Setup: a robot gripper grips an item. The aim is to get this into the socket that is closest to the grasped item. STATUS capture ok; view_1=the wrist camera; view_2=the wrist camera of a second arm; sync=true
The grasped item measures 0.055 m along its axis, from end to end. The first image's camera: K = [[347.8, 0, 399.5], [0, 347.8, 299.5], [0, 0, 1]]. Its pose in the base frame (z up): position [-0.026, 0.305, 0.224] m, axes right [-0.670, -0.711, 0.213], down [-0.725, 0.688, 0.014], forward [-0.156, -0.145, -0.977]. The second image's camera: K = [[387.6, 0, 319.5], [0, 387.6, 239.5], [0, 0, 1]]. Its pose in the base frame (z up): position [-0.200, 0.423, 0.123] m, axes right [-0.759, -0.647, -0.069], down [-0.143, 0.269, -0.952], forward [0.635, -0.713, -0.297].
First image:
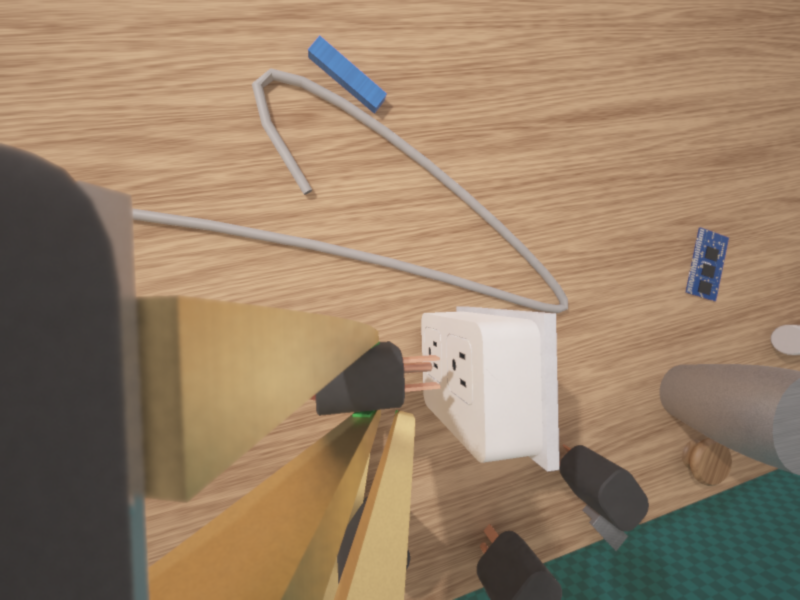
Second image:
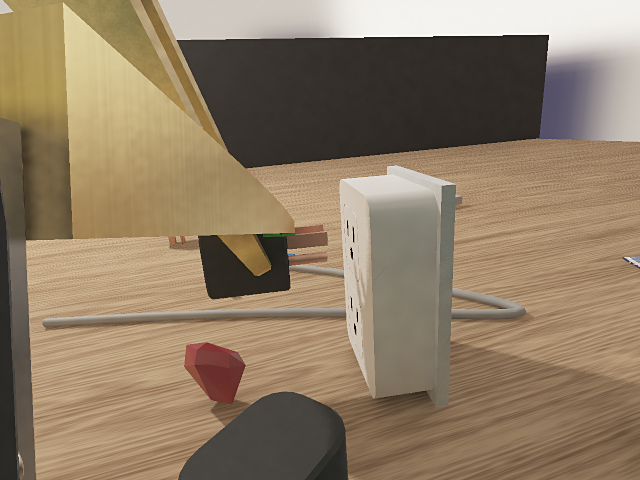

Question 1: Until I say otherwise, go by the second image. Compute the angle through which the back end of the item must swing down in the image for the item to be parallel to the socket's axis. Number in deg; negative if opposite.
0
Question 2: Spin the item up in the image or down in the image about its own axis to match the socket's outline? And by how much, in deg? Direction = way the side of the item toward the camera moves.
0°
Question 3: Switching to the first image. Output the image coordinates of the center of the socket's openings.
(458, 367)
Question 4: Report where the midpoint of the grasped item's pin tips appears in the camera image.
(434, 369)
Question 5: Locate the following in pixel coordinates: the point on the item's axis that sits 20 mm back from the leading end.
(393, 372)
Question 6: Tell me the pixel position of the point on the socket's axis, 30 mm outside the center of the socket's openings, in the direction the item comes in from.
(397, 372)
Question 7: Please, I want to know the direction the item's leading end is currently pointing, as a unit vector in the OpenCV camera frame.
[0.98, -0.03, 0.21]
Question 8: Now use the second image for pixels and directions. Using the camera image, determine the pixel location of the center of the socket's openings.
(351, 241)
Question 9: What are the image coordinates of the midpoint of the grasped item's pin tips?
(326, 244)
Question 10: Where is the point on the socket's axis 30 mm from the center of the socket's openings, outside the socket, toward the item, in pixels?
(287, 248)
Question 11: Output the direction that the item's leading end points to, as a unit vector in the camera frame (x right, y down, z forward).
[0.99, -0.11, 0.11]
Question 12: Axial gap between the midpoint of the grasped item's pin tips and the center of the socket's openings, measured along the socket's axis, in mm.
11.8 mm
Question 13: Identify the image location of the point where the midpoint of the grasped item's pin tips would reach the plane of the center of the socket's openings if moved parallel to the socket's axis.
(351, 242)
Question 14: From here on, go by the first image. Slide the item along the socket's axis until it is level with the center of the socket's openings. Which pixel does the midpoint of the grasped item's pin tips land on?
(458, 367)
